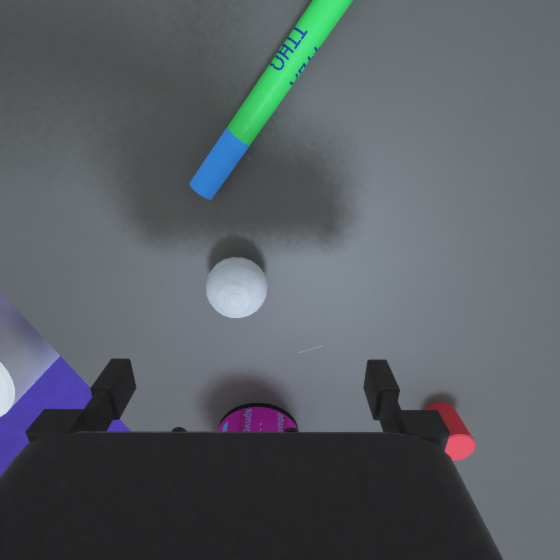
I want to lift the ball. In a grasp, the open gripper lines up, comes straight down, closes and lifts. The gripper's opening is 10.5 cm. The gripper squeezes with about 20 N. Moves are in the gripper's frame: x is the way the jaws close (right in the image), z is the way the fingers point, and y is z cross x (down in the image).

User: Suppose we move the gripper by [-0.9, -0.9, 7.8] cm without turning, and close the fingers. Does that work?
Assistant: Yes.

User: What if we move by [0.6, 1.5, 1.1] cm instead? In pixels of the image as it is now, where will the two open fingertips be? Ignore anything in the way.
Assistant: [160, 381] and [369, 382]

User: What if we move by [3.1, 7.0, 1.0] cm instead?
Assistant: [217, 459] and [402, 460]

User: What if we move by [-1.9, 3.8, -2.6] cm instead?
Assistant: [81, 484] and [325, 485]

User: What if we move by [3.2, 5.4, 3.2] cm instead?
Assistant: [222, 409] and [395, 410]
